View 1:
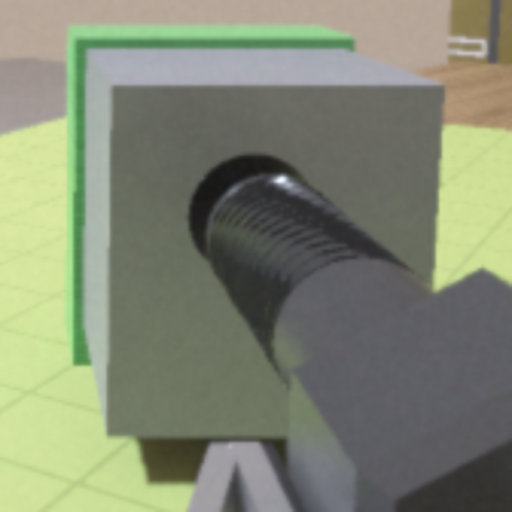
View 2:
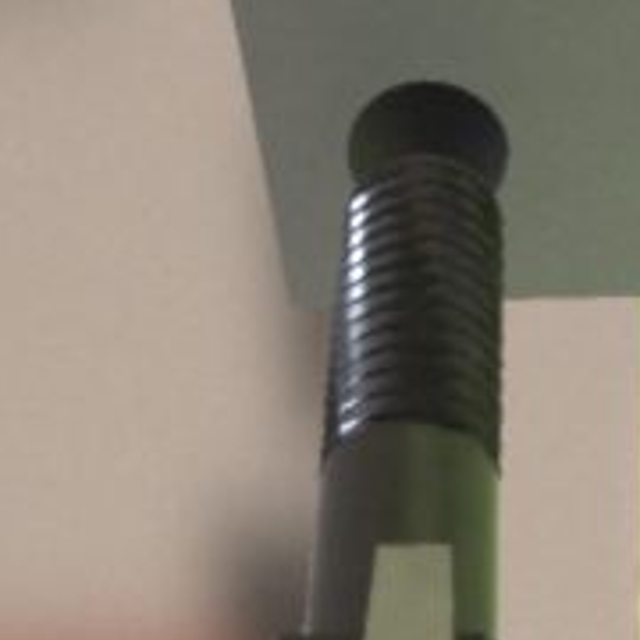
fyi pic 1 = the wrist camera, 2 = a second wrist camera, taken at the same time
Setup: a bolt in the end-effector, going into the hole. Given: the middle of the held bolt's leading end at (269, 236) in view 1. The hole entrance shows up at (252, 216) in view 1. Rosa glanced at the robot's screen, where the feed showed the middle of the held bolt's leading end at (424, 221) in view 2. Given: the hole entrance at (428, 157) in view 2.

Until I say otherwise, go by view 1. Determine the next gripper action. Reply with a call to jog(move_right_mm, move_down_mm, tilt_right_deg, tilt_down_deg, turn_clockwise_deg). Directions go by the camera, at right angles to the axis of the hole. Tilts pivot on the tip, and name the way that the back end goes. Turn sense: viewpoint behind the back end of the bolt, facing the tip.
jog(0.1, 0.1, 0, 0, 0)
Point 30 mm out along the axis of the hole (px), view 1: (318, 293)
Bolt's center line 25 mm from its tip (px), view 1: (330, 307)
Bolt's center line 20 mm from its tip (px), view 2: (415, 370)
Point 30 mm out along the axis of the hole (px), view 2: (416, 373)
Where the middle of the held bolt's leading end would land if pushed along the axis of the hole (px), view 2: (427, 158)
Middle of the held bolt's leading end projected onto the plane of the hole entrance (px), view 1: (251, 216)
